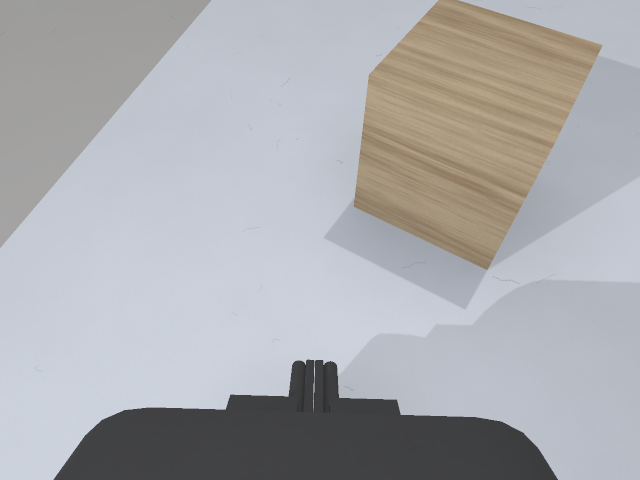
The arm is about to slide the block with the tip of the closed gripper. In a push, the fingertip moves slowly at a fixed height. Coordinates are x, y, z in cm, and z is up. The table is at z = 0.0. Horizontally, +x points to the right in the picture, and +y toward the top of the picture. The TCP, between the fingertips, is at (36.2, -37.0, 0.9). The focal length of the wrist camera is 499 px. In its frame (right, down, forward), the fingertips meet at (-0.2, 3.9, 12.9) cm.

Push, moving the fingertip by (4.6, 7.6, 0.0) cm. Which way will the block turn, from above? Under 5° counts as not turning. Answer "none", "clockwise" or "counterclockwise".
none

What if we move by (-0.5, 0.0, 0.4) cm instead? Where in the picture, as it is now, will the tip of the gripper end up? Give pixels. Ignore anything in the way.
(295, 385)
